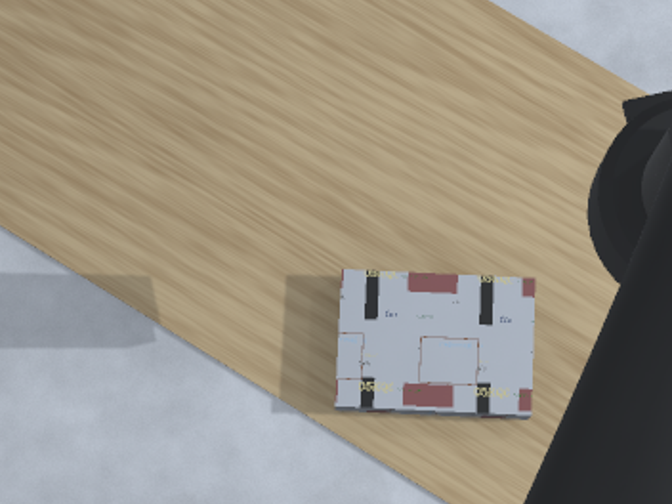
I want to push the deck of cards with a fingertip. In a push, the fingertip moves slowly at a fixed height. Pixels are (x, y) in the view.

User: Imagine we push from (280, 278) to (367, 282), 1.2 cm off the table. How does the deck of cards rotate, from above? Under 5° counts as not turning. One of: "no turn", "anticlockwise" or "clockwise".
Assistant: clockwise
